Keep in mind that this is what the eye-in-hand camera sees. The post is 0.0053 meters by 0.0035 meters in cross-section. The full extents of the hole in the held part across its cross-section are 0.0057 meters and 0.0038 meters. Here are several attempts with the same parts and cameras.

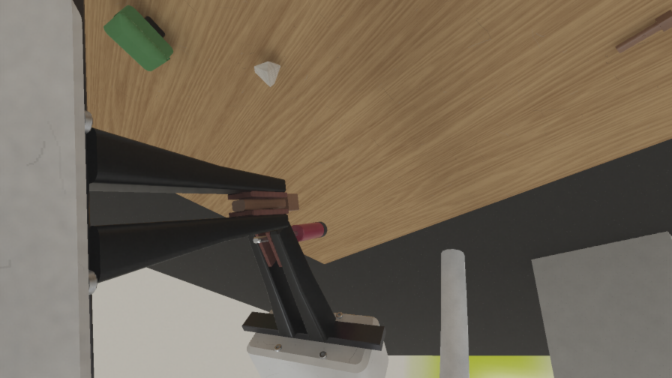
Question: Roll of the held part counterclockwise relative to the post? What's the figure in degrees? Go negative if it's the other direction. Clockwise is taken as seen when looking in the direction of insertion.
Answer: +1

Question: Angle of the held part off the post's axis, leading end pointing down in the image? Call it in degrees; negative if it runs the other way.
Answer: -2

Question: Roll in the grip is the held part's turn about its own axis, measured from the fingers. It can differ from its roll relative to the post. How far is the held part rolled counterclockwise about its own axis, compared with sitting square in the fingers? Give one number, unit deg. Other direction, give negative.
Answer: +1

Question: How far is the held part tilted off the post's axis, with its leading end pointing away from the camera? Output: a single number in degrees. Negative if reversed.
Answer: +1
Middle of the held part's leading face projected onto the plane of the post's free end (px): [290, 202]
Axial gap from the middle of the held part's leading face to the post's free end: 0 mm

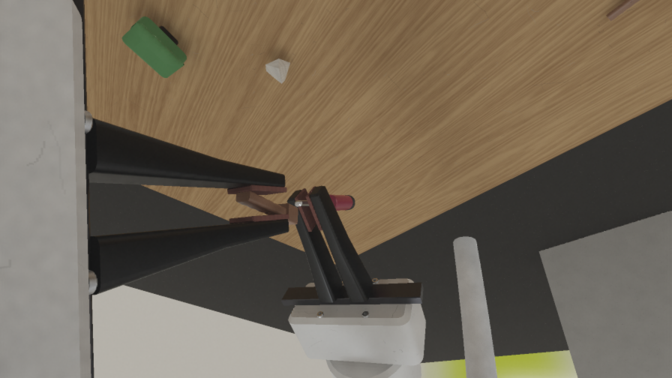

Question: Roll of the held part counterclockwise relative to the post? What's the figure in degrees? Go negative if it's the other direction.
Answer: -5

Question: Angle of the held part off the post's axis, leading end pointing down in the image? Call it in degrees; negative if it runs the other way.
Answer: +15

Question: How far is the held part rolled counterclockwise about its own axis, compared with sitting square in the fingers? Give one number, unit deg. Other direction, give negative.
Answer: -1

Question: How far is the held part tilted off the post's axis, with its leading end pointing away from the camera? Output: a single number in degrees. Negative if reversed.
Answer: +5
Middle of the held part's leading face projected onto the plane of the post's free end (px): [309, 215]
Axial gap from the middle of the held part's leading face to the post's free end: 20 mm

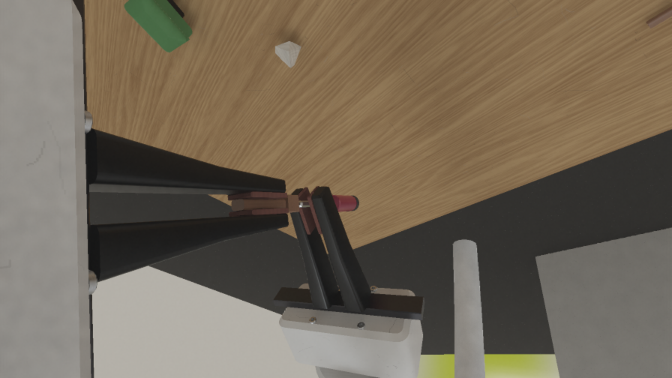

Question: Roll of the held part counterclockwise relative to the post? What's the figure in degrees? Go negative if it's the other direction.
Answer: 0

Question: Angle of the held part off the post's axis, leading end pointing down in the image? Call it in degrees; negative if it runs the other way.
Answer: 0

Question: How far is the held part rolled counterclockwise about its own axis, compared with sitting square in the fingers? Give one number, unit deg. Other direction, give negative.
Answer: 0

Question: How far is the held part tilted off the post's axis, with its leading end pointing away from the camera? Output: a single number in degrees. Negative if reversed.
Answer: 0
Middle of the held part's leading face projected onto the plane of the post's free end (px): [297, 204]
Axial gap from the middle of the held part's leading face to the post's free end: 7 mm

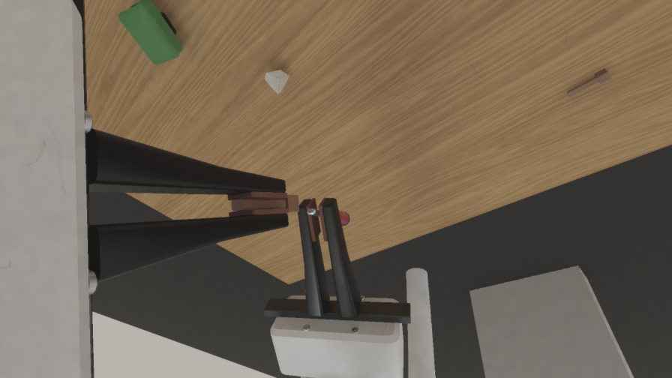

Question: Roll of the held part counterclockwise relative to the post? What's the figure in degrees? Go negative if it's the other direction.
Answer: 0

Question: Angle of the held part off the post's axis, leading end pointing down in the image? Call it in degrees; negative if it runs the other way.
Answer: -9

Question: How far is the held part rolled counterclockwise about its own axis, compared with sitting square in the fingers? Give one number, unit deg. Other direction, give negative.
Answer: 0

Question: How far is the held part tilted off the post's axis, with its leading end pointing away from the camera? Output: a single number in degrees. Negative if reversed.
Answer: -9
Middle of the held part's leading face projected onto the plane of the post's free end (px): [307, 208]
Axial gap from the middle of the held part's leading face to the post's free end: 25 mm

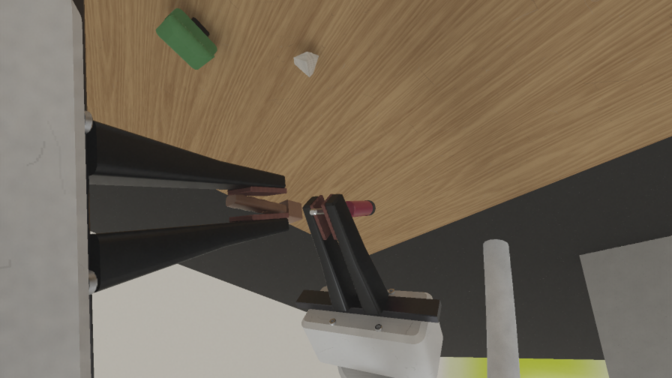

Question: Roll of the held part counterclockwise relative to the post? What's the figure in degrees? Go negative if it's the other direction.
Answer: +9

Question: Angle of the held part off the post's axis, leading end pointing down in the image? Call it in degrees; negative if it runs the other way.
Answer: +12

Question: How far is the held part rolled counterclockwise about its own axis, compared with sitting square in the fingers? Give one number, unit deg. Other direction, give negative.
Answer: +11

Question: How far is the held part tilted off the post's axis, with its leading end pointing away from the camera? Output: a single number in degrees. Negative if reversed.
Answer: -6
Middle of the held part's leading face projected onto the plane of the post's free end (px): [316, 212]
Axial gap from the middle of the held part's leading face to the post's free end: 19 mm

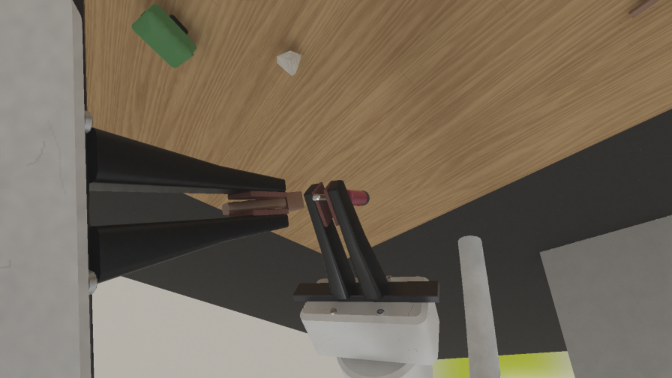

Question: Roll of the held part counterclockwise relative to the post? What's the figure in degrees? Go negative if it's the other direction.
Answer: +2

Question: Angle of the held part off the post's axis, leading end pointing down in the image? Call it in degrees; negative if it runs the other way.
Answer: -5

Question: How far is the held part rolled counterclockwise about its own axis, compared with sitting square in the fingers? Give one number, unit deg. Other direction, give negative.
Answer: +6

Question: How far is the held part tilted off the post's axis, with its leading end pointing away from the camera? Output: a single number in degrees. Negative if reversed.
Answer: -20
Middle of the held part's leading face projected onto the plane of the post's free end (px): [317, 201]
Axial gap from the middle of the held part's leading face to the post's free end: 20 mm

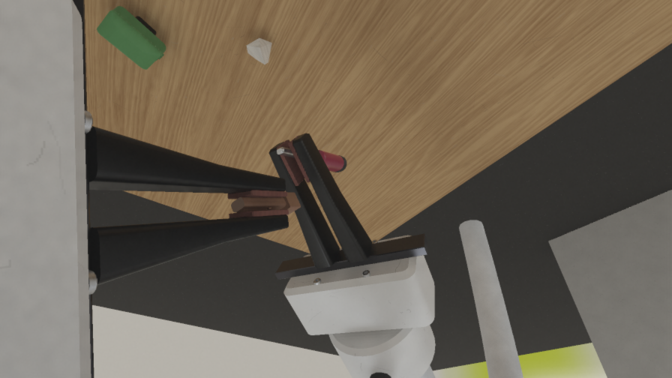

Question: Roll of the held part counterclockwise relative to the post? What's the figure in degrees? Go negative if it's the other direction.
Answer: +12

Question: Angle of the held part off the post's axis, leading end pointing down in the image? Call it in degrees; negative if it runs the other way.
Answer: 0

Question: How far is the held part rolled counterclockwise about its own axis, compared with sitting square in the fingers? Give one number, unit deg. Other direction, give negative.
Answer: +22

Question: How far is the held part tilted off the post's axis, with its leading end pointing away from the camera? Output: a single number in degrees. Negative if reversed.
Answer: 0
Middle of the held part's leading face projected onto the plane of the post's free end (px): [290, 204]
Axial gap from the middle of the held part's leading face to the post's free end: 0 mm
